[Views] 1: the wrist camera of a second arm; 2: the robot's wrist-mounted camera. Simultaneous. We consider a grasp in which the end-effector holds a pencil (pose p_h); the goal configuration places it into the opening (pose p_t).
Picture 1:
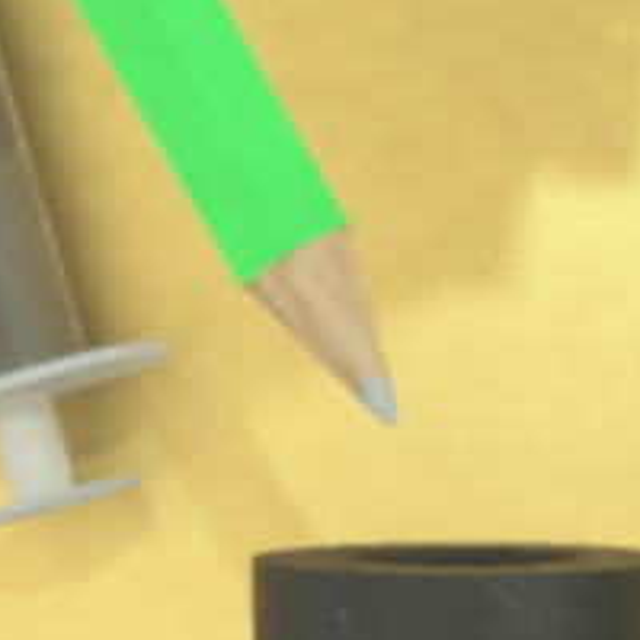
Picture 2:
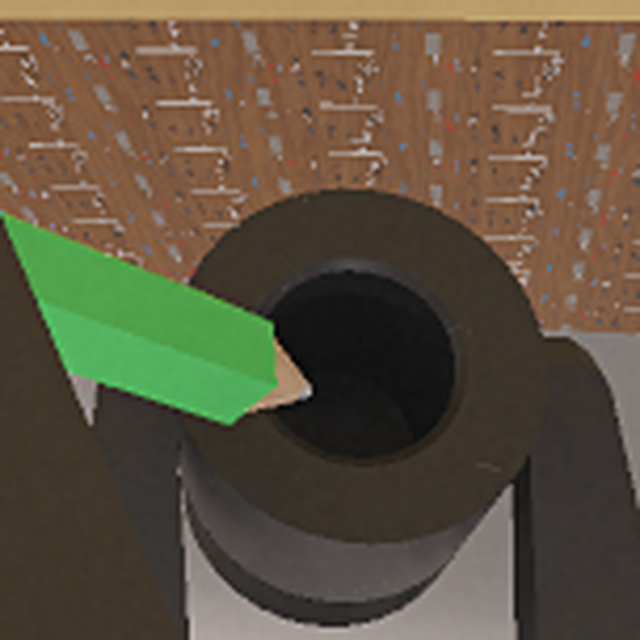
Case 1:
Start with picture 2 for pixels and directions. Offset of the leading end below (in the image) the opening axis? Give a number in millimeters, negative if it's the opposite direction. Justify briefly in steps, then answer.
Leading end at (306, 391), opening at (355, 360)
Gap along the axis ≈ 9.7 mm
Pushed straight in, it lands at (301, 413)
Its miss has a component of 50.6 px toward the bottom of the picture
Scale that way ≈ 11.5 px/mm
Offset = 50.6 / 11.5 = 4.4 mm
Answer: 4.4
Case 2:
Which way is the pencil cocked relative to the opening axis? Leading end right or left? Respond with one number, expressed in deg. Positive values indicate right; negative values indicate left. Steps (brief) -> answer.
Leading end at (306, 391)
30 mm back along its center line: (107, 318)
If it were straight, that would be at (323, 304)
The difference has a component of 215.1 px left
At about 14.36 px/mm, that's 215.1 / 14.36 = 15.0 mm
Its rear end leans asin(15.0 / 30) = 30° that way, so its leading end points right
Answer: 30
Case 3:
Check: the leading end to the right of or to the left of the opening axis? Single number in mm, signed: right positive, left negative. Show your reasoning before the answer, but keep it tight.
Leading end at (306, 391), opening at (355, 360)
Gap along the axis ≈ 9.7 mm
Pushed straight in, it lands at (301, 413)
Its miss has a component of 59.7 px left
Scale that way ≈ 11.96 px/mm
Offset = 59.7 / 11.96 = 5.0 mm
Answer: -5.0
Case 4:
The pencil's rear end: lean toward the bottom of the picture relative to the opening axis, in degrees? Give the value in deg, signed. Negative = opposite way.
-2
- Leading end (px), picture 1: (394, 423)
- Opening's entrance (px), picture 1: (463, 555)
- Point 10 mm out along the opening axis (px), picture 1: (463, 419)
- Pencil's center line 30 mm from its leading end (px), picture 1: (171, 37)
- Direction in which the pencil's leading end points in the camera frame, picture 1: [0.50, 0.86, 0.13]
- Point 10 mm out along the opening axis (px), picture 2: (362, 334)
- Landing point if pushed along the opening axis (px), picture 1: (395, 560)
